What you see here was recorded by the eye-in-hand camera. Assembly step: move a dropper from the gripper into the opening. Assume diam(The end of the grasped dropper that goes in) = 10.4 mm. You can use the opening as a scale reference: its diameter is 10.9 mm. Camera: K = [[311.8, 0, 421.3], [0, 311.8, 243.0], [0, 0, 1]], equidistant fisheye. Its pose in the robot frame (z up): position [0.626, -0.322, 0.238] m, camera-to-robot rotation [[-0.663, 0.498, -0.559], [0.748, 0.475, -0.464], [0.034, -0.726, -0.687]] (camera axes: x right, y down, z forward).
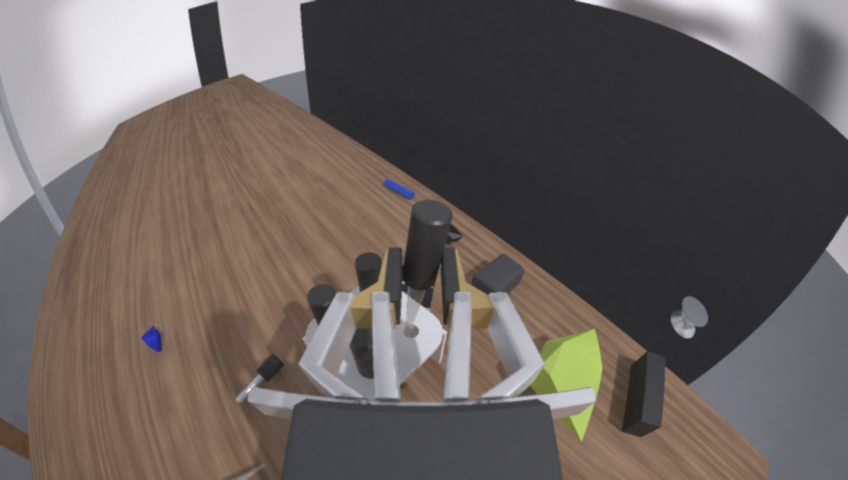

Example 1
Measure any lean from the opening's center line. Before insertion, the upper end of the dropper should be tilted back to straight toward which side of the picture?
Left
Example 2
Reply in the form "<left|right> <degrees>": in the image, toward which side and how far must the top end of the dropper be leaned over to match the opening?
left 6
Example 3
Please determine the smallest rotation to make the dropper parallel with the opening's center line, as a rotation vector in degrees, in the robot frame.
[3, 5, 0]
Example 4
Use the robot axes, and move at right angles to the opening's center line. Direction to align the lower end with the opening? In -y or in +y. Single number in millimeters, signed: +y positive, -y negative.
-4.5
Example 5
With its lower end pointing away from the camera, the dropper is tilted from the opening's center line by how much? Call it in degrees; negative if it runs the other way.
-2
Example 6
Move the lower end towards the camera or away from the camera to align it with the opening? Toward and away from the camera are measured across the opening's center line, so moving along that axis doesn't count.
away
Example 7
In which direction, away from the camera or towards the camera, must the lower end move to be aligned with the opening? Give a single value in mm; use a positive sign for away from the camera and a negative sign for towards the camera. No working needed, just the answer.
+9.3
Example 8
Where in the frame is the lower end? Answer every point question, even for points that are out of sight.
(407, 335)
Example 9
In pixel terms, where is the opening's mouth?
(411, 331)
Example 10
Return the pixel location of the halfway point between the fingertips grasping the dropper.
(421, 260)
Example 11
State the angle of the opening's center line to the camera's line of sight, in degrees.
30°
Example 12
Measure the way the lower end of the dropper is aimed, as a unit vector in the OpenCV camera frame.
[-0.14, 0.74, 0.66]
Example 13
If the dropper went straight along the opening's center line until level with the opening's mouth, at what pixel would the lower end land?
(407, 343)
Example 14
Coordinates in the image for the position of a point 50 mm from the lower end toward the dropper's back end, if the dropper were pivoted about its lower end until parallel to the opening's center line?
(406, 286)
